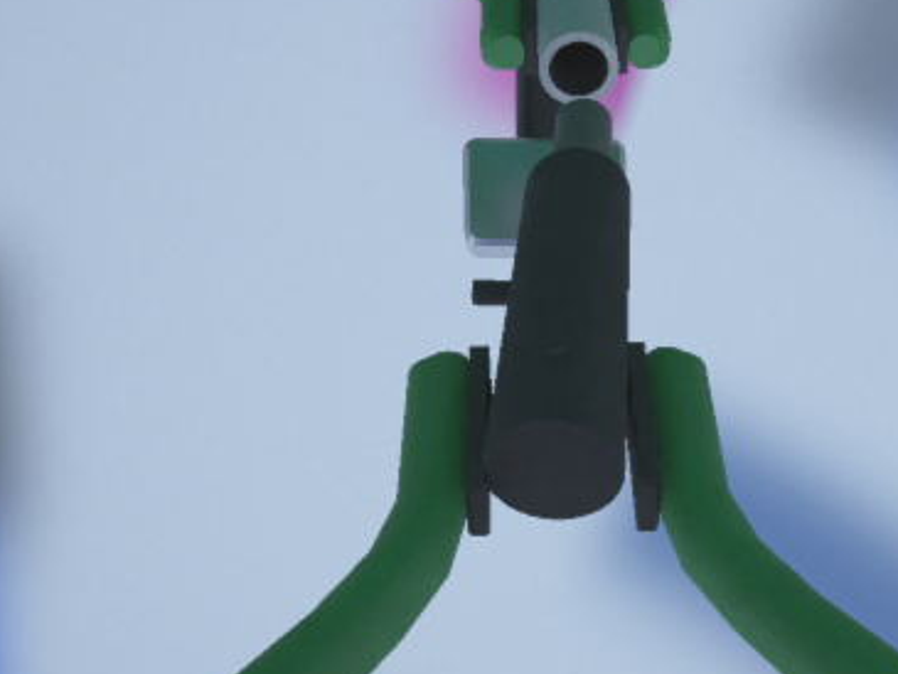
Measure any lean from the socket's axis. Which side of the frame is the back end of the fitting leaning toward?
Left

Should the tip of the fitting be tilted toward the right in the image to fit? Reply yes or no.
no

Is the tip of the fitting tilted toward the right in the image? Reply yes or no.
yes

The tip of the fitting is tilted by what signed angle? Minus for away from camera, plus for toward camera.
-3.1°

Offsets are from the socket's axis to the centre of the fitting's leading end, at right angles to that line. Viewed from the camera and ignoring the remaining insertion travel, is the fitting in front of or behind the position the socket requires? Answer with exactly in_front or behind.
behind
